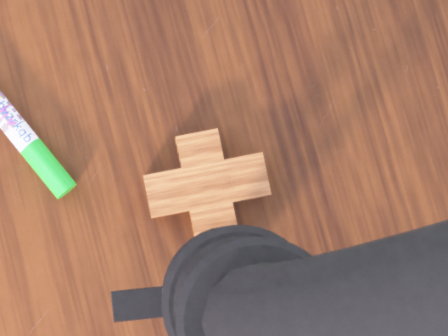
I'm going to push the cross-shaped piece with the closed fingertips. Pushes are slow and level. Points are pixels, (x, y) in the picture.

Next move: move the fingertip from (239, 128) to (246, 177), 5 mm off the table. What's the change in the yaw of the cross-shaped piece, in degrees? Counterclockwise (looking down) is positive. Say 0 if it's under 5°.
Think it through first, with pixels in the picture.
In the picture, it goes mostly down.
The center of mass is at (206, 185).
The push's line passes right of the center of mass.
Pushing down, right of the center of mass, turns it clockwise.
Answer: -23
